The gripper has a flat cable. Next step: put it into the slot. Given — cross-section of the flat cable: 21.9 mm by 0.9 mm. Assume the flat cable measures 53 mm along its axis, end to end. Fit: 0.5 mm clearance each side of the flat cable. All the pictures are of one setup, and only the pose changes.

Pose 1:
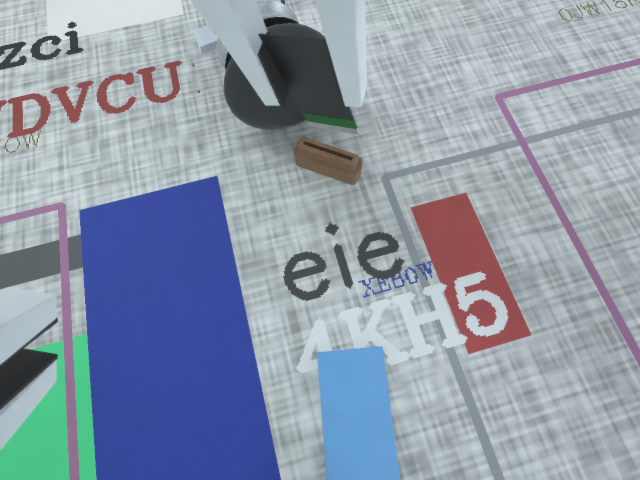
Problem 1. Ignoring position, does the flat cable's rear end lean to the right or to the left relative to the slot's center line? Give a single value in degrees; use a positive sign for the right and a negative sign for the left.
-14.0

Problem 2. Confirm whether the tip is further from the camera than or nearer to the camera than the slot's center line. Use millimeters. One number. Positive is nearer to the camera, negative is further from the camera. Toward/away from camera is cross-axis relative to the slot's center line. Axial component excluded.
-1.1

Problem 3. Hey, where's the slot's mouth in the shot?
(327, 150)

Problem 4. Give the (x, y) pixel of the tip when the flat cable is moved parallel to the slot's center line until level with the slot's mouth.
(333, 148)

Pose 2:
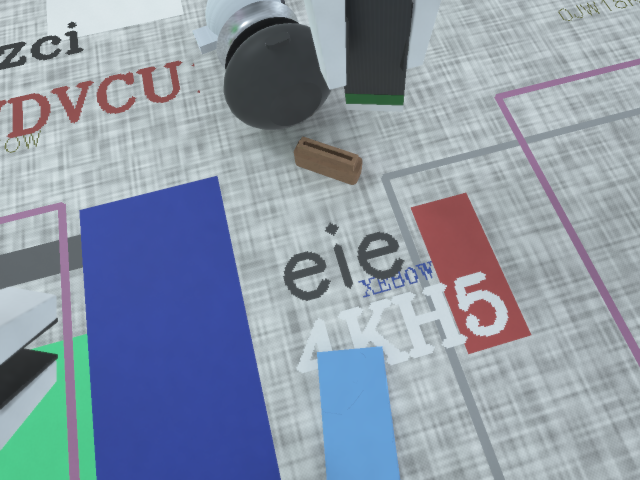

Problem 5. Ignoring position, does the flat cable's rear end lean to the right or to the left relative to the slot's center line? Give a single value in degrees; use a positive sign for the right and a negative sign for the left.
-5.7

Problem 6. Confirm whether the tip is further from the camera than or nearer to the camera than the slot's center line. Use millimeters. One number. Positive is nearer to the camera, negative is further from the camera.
-5.0

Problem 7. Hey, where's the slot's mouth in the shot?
(327, 150)

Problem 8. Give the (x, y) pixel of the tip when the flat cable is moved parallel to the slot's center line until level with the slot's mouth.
(370, 142)

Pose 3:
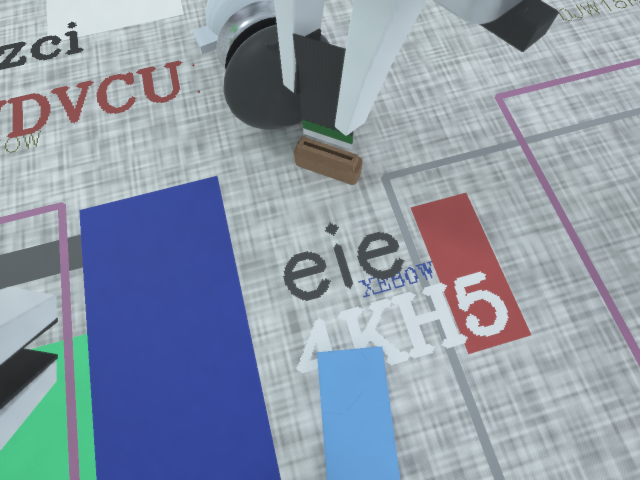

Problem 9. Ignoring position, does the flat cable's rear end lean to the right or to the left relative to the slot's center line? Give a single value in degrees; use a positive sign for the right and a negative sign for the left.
0.0

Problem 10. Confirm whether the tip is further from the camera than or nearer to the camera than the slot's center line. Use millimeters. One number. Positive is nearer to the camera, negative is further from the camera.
-0.4

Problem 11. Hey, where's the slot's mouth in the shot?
(327, 150)

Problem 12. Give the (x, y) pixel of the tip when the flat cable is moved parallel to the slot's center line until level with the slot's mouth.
(328, 149)
